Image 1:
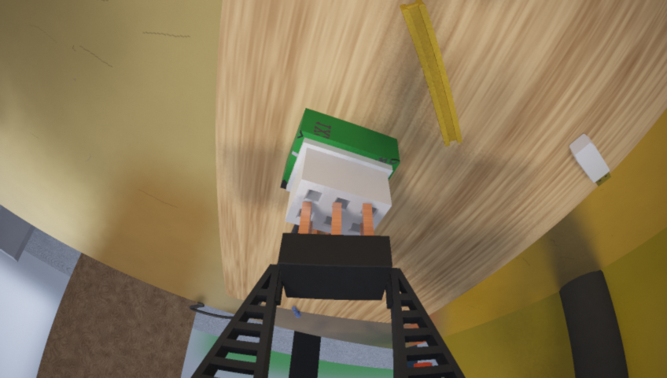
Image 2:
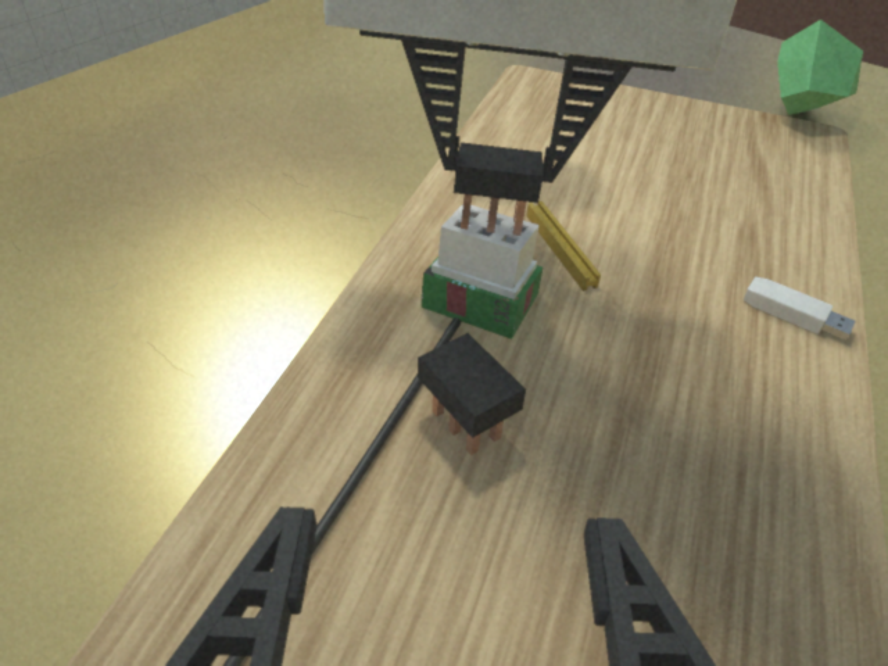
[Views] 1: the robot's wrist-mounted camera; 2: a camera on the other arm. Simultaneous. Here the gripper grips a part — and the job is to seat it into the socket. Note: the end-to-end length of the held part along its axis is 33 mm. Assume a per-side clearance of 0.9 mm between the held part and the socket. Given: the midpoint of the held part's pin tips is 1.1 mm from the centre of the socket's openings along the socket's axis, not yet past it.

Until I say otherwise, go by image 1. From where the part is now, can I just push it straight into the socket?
Not yet. Twist the part 20° clockwise, as seen from its rear end. Then slide it straight in.
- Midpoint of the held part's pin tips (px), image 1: x=336, y=215
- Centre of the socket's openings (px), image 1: x=336, y=213
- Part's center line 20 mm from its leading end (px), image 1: x=335, y=255
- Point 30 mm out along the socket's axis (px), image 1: x=334, y=275
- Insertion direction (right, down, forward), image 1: [0.03, -0.68, 0.74]
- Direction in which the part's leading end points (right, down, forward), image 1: [0.03, -0.68, 0.74]
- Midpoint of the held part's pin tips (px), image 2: x=491, y=223
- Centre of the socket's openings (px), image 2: x=490, y=225
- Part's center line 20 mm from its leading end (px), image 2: x=496, y=184
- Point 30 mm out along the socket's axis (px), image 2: x=499, y=166
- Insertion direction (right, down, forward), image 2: [-0.08, 0.79, 0.61]
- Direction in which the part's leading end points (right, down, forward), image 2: [-0.08, 0.79, 0.61]
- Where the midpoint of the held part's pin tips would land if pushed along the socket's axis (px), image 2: x=490, y=225
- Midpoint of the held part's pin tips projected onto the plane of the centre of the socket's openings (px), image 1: x=336, y=213
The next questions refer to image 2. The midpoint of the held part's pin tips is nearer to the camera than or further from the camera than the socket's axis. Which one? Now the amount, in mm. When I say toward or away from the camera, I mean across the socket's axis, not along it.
0.2 mm further
